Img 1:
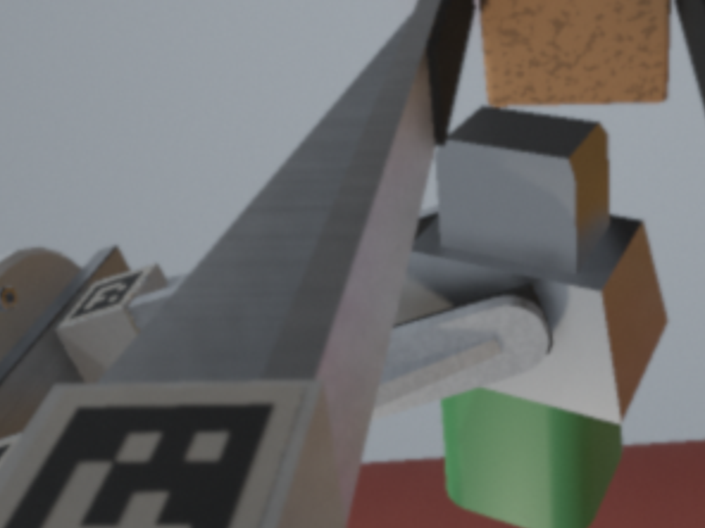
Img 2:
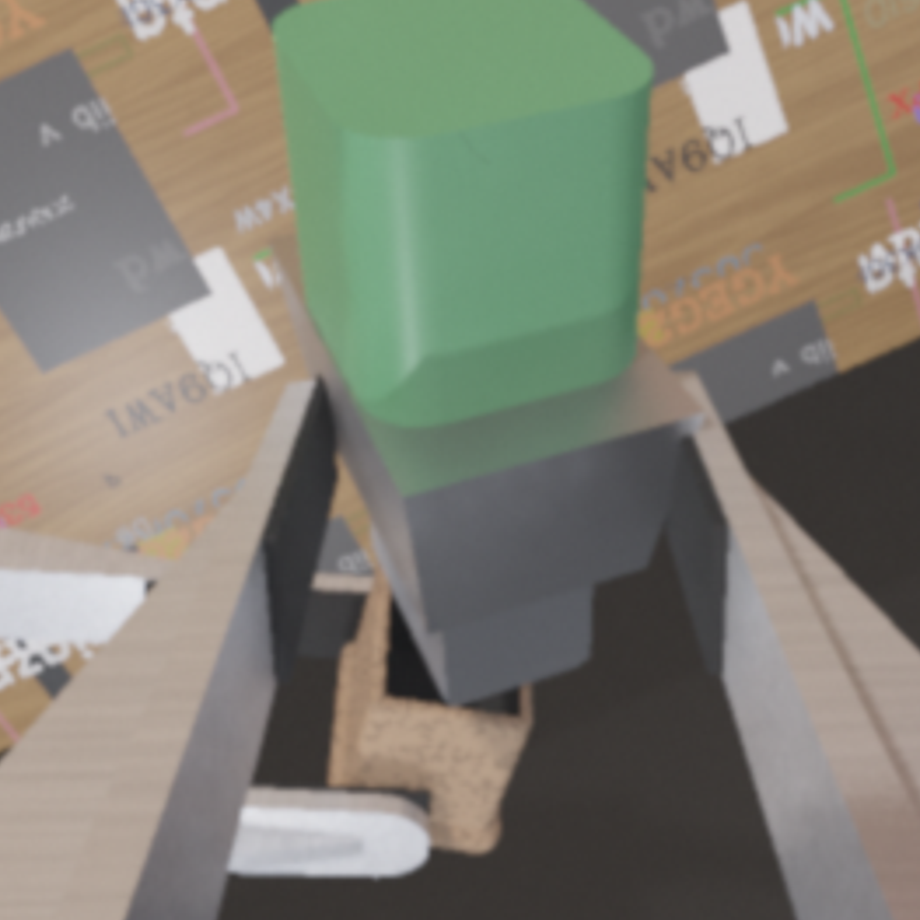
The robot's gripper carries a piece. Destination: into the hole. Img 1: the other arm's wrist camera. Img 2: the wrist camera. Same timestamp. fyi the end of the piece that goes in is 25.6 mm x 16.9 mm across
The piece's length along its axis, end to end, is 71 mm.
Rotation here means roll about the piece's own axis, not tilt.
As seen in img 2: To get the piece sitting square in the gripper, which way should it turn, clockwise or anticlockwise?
clockwise
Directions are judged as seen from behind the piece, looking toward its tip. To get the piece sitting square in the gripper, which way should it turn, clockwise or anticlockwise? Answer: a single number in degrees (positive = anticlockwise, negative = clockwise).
-21
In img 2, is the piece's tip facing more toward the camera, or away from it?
away
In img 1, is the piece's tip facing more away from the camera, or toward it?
toward
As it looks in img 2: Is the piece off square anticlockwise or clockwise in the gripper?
anticlockwise
